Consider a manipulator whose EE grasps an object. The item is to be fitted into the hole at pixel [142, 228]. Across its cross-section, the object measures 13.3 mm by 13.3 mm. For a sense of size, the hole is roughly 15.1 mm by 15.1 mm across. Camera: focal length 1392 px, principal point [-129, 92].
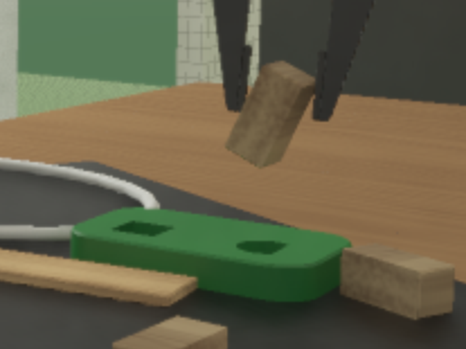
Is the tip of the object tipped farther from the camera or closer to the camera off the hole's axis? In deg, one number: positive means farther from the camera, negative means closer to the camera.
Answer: 11

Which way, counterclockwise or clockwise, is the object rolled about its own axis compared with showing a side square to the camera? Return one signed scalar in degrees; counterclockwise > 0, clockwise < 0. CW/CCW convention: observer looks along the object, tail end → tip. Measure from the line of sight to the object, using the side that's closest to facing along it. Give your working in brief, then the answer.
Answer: Across its tip, its midline runs from [234, 145] to [268, 165]
Square to the camera, that would run from [232, 146] to [270, 164]
So it's rolled about 18° clockwise
So: -18

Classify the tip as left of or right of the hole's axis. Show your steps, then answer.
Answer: Tip at [251, 155], hole at [142, 228]
Gap along the axis ≈ 24.2 mm
Pushed straight in, it lands at [249, 233]
Its miss has a component of 106.8 px right
Scale that way ≈ 3.34 px/mm
Offset = 106.8 / 3.34 = 32.0 mm
So: Right

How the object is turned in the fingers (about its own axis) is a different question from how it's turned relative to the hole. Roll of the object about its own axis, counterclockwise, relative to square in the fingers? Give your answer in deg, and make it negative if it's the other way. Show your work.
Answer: Across its tip, its midline runs from [234, 145] to [268, 165]
Square in the fingers, that would run from [232, 146] to [270, 163]
So it's rolled about 21° clockwise
So: -21

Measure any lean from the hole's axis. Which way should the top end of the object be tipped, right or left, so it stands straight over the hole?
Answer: It should be tipped left.
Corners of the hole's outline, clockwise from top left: [109, 229], [132, 220], [176, 227], [153, 236]
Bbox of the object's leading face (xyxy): [226, 142, 277, 168]
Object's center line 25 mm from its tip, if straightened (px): [253, 73]
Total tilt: 24 degrees
